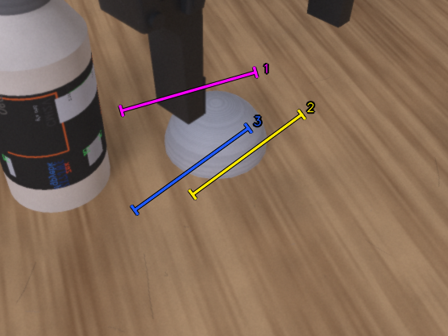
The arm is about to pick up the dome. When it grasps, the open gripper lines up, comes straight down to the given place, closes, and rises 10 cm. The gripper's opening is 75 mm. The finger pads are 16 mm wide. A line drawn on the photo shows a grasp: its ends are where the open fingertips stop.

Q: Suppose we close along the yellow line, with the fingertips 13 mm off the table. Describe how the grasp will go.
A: A finger catches its edge, and pushes it aside.
